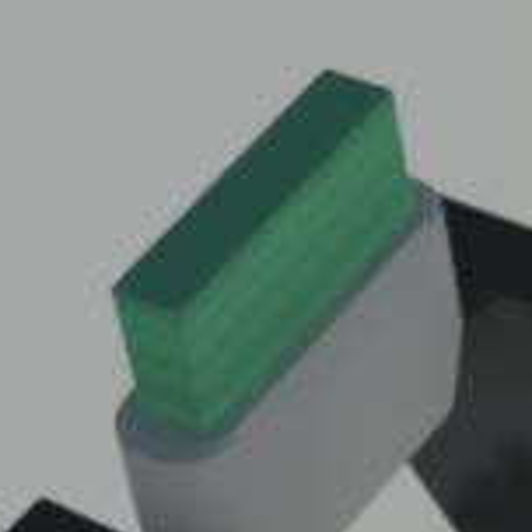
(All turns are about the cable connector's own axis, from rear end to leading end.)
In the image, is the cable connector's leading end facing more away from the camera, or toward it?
toward
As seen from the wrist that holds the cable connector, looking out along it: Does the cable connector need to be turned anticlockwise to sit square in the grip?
yes
